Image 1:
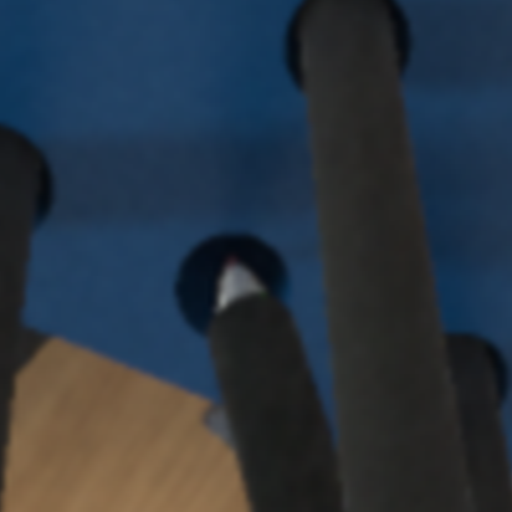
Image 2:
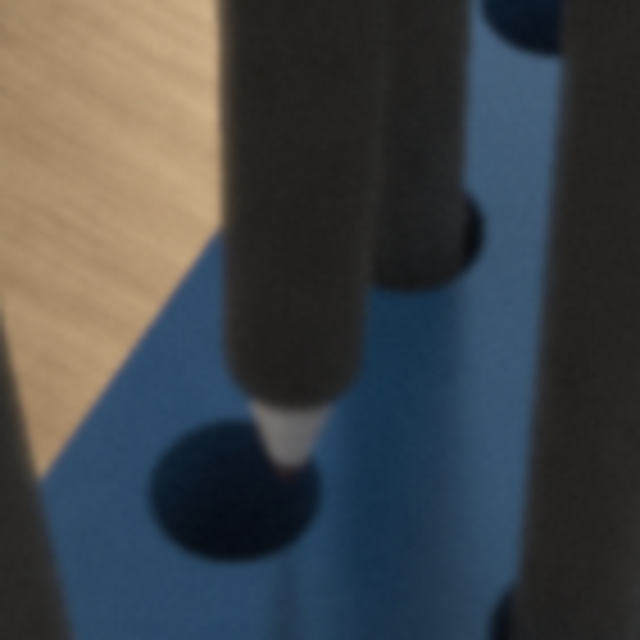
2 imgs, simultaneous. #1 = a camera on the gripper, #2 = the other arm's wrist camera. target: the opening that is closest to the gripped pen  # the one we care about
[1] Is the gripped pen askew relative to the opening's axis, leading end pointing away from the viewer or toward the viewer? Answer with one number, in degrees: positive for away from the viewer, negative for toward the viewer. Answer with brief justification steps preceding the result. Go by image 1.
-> Leading end at [231, 262]
30 mm back along its center line: [277, 422]
If it were straight, that would be at [237, 443]
The difference has a component of 18.2 px toward the viewer
At about 11.6 px/mm, that's 18.2 / 11.6 = 1.6 mm
Its tail end leans asin(1.6 / 30) = 3° that way, so its leading end points away from the viewer
=> +3

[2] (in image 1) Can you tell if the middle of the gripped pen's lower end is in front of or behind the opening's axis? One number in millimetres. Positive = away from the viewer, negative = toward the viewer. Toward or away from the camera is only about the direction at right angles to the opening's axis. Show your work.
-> Image 1: leading end at [231, 262], opening at [233, 289]
Image 2: leading end at [289, 475], opening at [235, 490]
Let g be the gap along the axis, d the offset away from image 1's camera, and s the offset to the right in image 1
s ≈ -0.1 mm
In image 1 it looks -2.2 mm out along the axis: 0.45 g + 0.89 d = -2.2
In image 2 it looks 3.3 mm across the axis (right is positive): -0.99 d - 0.13 s = 3.3
Solving: g = 1.7 mm, d = -3.3 mm
=> -3.3
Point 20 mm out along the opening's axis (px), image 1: [236, 404]
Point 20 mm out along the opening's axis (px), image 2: [215, 291]
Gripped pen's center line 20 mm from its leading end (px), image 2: [295, 306]
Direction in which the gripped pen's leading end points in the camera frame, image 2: [-0.13, 0.40, 0.91]
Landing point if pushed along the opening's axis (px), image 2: [290, 490]
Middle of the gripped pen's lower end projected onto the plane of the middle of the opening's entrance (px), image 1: [231, 253]

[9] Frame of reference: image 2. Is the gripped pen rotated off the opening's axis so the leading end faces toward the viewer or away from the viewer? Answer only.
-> Away

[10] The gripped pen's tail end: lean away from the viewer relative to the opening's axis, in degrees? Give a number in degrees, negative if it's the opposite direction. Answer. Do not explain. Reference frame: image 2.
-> -6

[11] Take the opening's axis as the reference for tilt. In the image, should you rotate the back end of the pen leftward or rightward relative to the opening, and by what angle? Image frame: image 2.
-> Leftward, 2°

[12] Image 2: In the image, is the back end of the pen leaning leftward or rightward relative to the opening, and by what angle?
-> Rightward, 2°

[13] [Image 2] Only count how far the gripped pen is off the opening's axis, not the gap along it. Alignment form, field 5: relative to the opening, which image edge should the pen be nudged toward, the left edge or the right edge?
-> Left edge

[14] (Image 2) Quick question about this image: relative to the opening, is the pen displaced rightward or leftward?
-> It's displaced rightward.
